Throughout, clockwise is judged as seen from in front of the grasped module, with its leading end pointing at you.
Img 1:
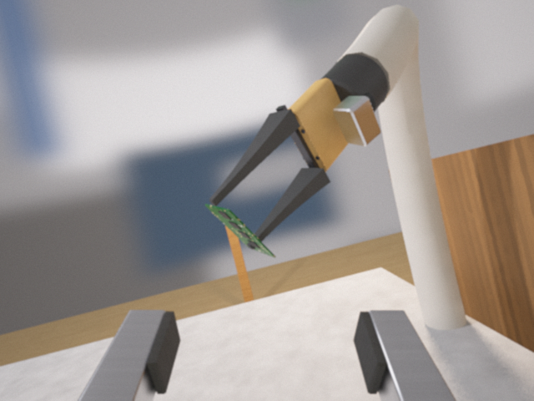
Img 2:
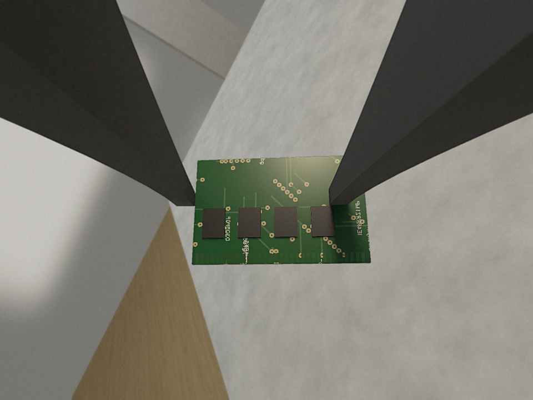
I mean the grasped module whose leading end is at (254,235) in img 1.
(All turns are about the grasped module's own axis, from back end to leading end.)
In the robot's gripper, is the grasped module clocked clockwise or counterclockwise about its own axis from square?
Counterclockwise

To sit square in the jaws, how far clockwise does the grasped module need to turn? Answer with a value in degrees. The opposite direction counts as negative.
5
